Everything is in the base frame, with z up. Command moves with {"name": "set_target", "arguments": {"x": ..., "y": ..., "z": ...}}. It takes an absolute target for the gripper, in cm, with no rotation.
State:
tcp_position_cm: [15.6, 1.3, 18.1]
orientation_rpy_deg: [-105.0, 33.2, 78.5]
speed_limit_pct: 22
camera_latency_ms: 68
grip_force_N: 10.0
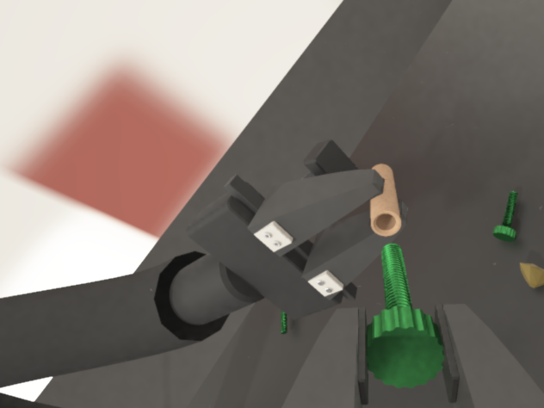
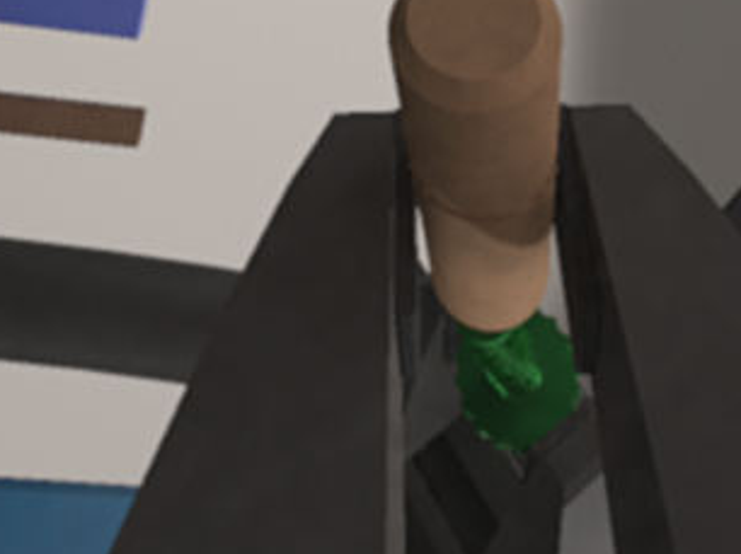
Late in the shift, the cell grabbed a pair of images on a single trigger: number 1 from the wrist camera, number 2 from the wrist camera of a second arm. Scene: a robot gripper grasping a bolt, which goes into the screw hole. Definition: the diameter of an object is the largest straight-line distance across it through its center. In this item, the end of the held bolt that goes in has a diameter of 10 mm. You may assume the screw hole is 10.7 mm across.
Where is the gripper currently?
[15.6, 1.3, 18.1]
